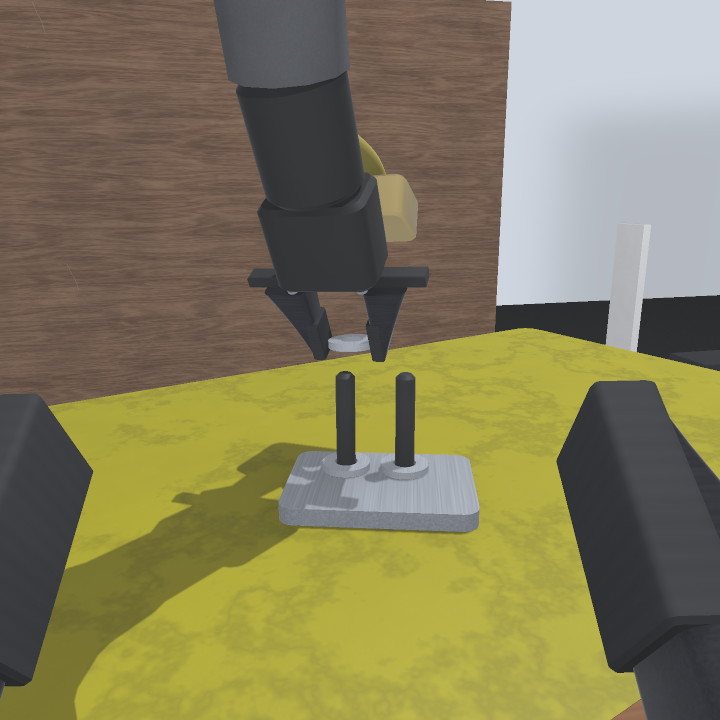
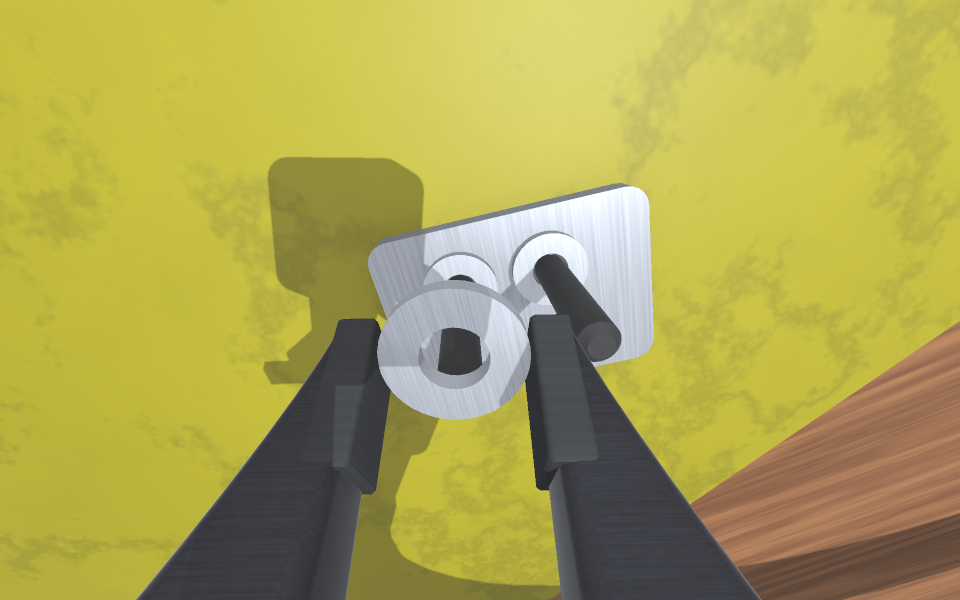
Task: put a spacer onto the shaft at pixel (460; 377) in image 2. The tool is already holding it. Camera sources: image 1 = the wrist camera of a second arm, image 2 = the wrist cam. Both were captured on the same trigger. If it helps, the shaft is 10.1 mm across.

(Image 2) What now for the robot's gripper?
Swing the spacer's rear end 2° right, pivoting on its leading end. Shift the spacer 1.0 mm right and 14.1 mm away from the camera. Then guide it straight on.
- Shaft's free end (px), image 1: [345, 372]
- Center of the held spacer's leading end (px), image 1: [352, 346]
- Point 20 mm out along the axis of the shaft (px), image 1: [344, 334]
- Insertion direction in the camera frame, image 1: [0.01, 0.97, 0.26]
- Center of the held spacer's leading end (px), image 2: [455, 346]
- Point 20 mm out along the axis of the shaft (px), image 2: [459, 448]
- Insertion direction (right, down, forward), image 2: [-0.05, -0.41, 0.91]
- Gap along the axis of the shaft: 10.5 mm
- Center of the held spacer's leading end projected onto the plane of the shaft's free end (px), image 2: [456, 319]
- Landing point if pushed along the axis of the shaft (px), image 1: [352, 365]
